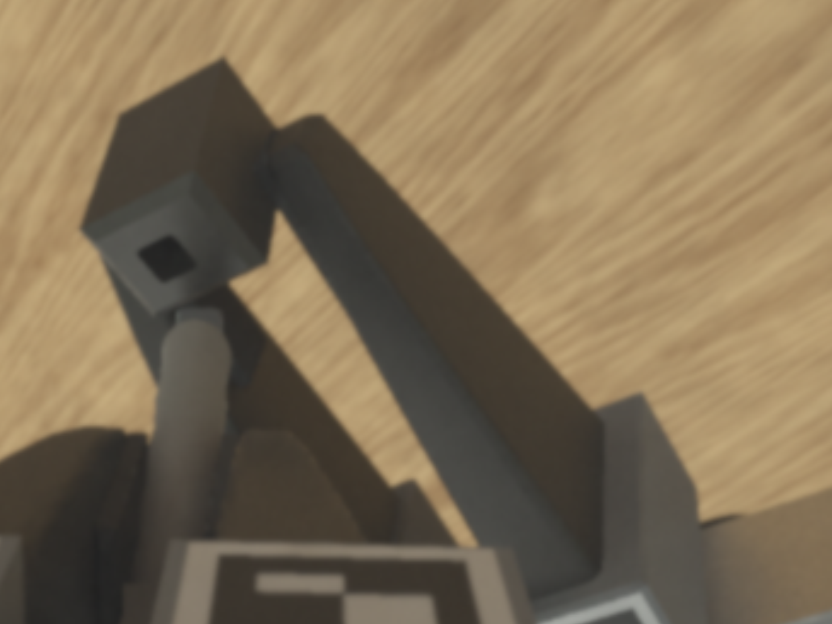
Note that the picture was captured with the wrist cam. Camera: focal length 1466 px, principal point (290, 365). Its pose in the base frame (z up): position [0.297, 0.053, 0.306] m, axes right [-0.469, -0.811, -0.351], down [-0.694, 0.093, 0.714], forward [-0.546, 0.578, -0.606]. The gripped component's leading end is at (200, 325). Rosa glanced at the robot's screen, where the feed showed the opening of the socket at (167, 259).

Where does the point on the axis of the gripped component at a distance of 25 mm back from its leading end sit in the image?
(180, 501)
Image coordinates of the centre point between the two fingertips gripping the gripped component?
(185, 480)
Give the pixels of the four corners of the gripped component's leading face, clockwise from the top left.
(177, 307), (221, 308), (222, 343), (178, 342)
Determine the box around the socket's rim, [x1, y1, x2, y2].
[134, 232, 199, 284]
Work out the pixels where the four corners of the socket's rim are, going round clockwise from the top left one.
(134, 251), (172, 232), (199, 266), (162, 284)
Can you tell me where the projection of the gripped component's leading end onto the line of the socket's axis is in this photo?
(164, 268)
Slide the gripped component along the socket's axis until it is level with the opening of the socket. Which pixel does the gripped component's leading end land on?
(202, 316)
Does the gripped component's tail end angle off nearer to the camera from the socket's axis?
Yes
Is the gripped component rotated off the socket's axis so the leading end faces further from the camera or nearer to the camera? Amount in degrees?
Further, 4°
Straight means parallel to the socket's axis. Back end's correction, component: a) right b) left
b
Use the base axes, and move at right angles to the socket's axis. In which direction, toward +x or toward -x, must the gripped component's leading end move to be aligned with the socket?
+x
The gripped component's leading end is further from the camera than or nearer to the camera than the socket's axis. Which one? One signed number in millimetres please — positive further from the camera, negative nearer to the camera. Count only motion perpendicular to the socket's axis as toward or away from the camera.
+5.9
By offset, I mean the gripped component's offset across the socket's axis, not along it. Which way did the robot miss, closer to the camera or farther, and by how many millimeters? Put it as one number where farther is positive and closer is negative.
+5.9 mm
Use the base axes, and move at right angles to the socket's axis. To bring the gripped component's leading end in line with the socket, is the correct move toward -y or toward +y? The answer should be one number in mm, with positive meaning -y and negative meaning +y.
+0.4
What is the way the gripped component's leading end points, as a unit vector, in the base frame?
[-0.01, 0.38, -0.92]
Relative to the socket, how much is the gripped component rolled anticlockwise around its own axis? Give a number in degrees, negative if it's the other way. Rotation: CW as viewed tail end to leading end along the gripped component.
-34
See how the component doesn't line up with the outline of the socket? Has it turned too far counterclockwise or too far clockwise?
clockwise
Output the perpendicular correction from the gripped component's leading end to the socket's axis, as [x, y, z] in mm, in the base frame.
[7.5, -0.4, -0.1]
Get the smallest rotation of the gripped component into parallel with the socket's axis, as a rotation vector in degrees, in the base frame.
[-5, 0, 0]
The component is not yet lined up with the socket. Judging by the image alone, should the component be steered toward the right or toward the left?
Toward the left
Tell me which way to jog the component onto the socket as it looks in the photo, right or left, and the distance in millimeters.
Left, 4.6 millimeters
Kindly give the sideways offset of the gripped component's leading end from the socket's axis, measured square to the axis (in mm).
7.5 mm
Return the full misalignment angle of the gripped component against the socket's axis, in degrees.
5°
